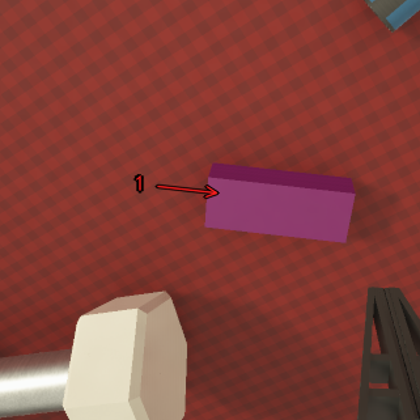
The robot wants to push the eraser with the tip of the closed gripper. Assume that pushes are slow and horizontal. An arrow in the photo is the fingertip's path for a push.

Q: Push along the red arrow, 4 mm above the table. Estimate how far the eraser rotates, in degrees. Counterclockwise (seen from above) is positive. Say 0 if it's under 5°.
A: 0

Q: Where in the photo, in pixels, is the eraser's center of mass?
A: [278, 202]

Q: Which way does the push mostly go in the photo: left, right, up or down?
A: right

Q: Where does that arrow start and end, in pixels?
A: From [157, 186] to [216, 192]
